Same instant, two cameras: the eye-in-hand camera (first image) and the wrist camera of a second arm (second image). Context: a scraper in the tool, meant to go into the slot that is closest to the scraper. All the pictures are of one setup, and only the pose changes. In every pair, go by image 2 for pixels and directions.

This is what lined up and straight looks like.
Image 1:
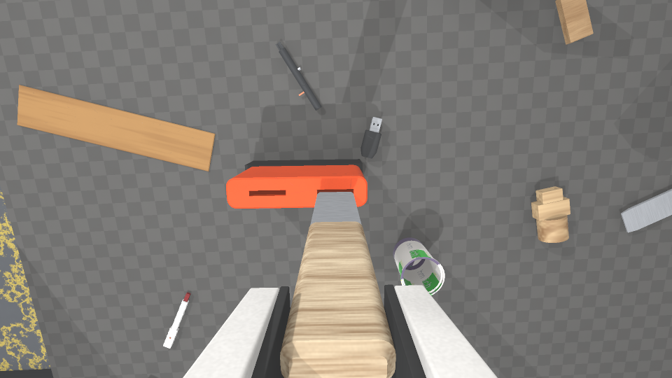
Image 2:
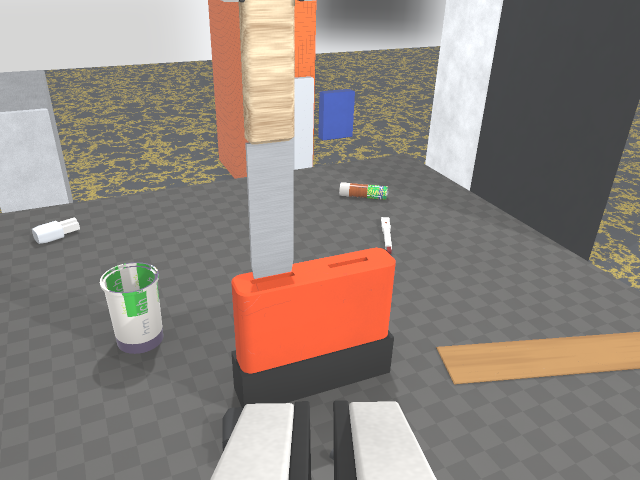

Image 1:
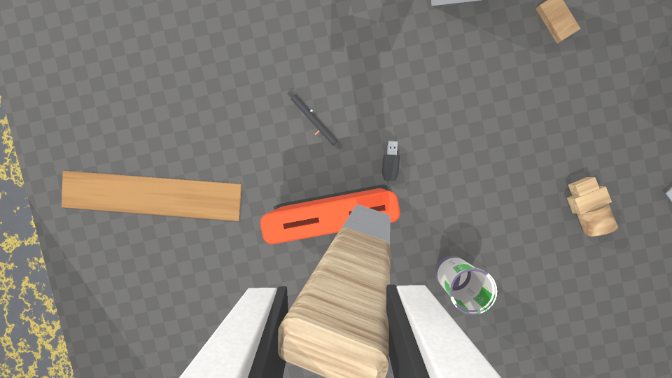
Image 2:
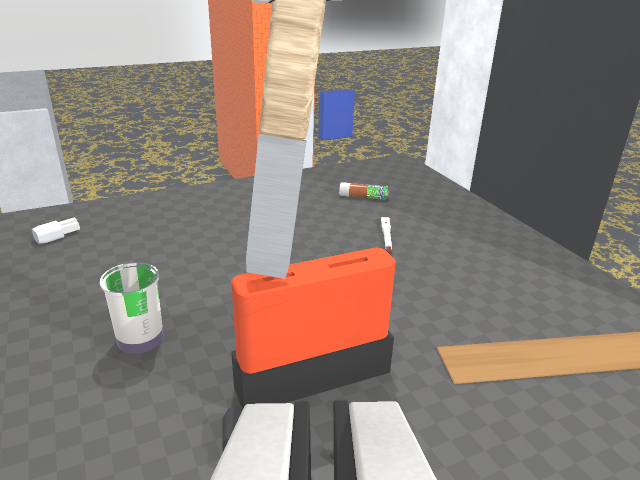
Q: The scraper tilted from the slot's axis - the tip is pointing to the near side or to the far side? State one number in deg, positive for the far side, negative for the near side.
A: -6

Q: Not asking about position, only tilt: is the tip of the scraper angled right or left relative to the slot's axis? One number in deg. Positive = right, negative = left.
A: -8

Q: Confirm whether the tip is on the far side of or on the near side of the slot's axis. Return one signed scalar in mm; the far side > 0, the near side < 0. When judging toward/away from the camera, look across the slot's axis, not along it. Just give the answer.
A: -1.2

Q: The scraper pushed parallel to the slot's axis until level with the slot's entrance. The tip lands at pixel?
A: (266, 279)

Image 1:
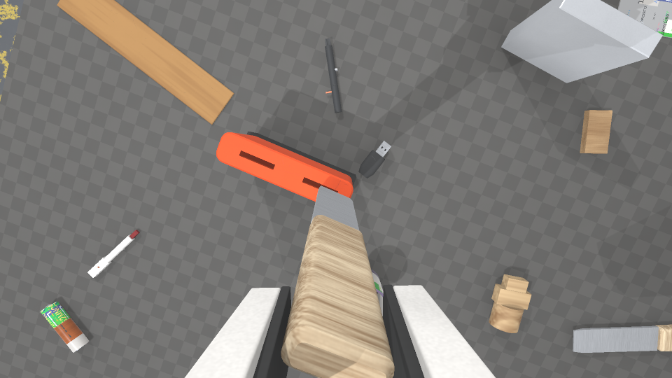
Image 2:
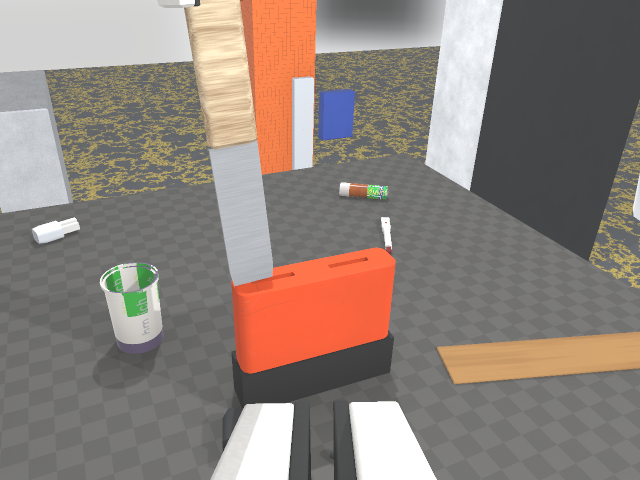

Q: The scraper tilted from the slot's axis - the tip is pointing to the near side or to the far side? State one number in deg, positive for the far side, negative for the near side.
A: -3

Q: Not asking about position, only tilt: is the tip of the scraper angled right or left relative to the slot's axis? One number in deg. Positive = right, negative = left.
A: 5

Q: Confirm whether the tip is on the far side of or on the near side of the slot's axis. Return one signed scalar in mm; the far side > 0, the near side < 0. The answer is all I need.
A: -3.5

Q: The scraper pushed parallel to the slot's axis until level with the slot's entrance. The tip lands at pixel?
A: (253, 282)
